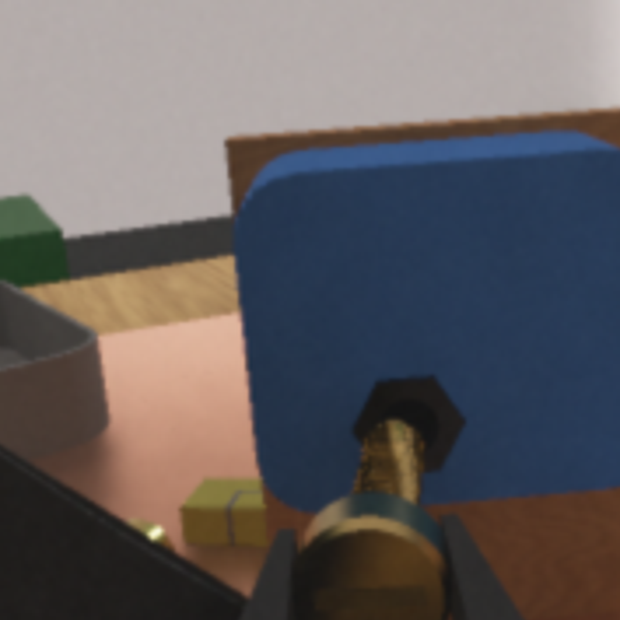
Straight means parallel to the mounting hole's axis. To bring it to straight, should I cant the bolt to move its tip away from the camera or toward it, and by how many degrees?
Tip toward the camera, 4°

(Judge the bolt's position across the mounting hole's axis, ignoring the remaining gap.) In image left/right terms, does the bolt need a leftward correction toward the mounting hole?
No

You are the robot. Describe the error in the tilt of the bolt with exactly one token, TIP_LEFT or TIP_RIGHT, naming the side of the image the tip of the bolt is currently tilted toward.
TIP_RIGHT

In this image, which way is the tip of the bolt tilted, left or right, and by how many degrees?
Right, 6 degrees
